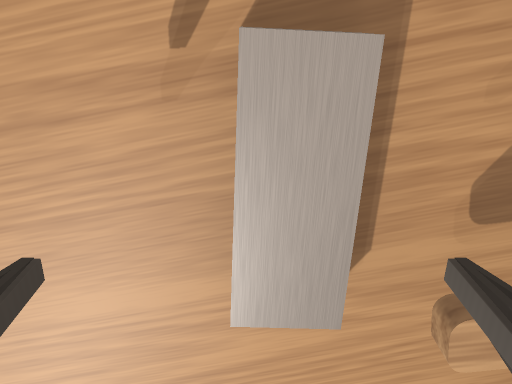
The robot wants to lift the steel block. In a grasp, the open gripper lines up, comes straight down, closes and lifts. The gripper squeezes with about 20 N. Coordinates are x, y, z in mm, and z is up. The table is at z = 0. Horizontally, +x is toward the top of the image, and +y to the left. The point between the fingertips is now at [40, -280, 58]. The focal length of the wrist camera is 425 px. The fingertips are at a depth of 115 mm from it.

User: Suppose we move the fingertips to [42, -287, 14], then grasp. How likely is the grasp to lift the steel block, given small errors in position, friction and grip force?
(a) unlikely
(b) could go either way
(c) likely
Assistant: c

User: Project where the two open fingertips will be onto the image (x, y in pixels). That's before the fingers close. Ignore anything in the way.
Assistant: [114, 197] and [411, 198]

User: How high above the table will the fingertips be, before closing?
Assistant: 14 mm

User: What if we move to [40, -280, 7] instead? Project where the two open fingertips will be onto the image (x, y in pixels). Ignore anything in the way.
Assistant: [103, 195] and [387, 196]

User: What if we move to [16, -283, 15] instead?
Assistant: [111, 262] and [393, 262]

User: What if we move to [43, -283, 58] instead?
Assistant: [52, 258] and [457, 258]
